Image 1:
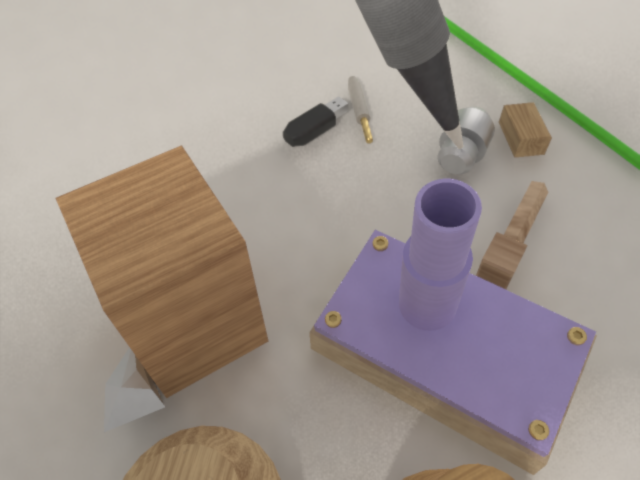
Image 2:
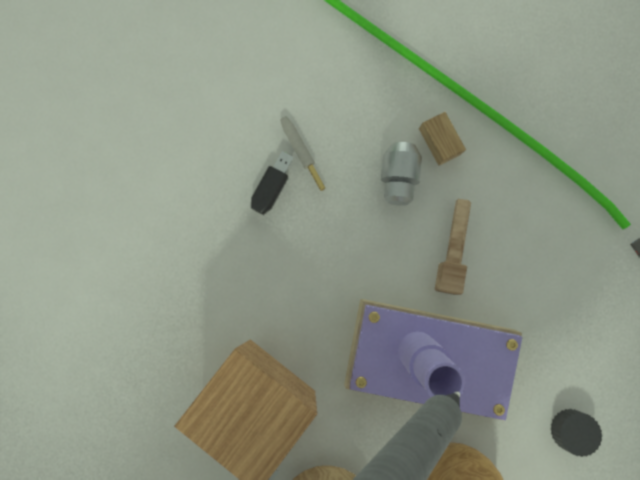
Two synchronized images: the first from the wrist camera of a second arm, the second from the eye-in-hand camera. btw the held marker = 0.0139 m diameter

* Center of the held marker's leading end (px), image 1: [460, 146]
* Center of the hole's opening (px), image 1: [448, 204]
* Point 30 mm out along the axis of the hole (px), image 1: [463, 131]
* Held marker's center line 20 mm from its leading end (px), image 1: [432, 83]
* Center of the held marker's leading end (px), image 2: [458, 393]
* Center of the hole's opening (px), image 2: [445, 382]
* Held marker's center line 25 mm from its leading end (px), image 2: [445, 410]
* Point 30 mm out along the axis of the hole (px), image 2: [463, 403]
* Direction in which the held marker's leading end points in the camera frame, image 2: [0.42, 0.01, 0.91]
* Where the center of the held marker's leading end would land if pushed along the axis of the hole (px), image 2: [445, 379]
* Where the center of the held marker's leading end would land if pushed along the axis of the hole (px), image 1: [449, 199]
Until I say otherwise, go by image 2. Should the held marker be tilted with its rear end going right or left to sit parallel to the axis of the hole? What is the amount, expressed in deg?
25.0 degrees right
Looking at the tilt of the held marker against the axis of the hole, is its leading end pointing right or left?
Right
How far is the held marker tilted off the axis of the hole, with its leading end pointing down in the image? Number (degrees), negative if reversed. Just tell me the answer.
0.7
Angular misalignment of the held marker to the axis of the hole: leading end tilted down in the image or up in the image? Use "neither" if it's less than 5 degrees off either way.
neither
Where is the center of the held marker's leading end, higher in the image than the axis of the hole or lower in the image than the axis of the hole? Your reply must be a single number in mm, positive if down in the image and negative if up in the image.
-2
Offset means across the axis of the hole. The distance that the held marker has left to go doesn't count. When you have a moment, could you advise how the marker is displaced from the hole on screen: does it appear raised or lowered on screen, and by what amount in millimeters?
Raised, 2 mm
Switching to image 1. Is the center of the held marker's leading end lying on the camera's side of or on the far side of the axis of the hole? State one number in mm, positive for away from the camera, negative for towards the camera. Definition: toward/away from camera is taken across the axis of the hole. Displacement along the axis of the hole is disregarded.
2
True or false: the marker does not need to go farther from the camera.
True
